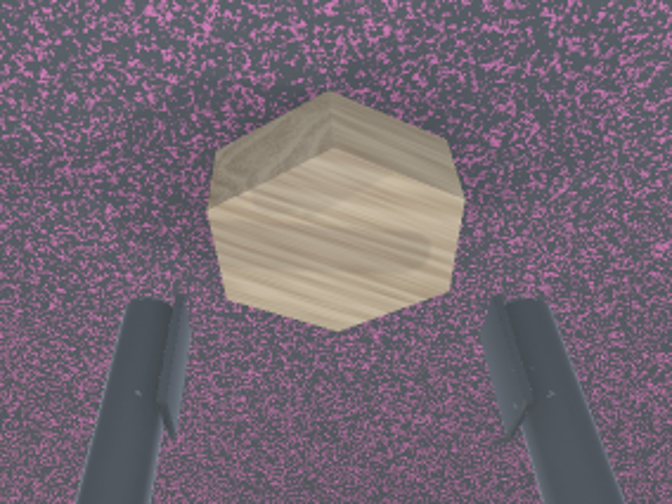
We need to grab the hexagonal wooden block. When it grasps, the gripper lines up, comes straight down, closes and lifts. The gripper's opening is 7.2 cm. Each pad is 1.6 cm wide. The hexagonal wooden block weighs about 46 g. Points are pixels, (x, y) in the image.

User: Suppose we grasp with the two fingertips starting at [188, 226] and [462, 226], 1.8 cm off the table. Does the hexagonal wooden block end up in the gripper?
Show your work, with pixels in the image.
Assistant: Way in: clear.
The fingers overlap it by 0.5 cm from their tips.
Width at the pads: 6.2 cm
Once gripped, the pads press on it head-on.
Weight: about 46 g
Center of mass: [333, 222], 0.5 cm horizontally from the middle of where it's gripped
The pads can hold that.
Answer: Yes.
